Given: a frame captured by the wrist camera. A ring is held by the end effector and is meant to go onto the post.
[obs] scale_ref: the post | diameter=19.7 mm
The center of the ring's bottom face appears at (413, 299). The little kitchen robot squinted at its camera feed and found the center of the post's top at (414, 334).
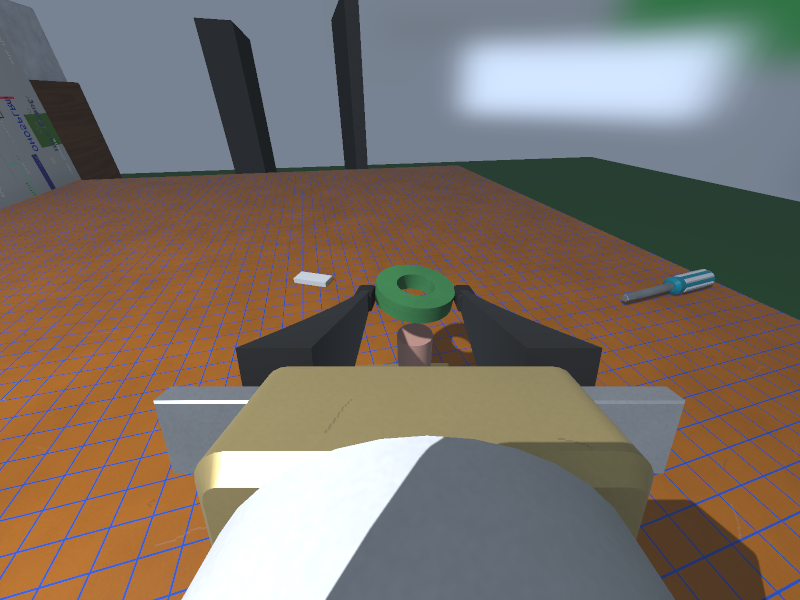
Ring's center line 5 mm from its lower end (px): (414, 291)
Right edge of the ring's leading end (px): (451, 303)
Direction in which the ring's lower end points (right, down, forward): [-0.14, 0.82, 0.55]
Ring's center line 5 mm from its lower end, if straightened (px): (413, 291)
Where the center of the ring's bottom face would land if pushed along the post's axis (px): (412, 326)

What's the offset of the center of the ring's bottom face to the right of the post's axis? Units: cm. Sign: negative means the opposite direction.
-0.13

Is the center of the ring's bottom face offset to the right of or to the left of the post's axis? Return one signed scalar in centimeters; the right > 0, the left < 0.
-0.13

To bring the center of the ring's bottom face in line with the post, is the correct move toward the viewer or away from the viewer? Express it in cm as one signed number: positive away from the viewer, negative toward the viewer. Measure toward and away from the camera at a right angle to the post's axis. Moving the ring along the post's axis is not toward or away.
-0.66

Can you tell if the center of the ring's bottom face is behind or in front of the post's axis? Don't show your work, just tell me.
Behind

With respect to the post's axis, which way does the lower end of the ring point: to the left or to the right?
Left

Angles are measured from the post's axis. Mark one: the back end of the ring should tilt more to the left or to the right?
left

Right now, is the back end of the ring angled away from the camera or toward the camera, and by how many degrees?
Toward the camera, 2 degrees
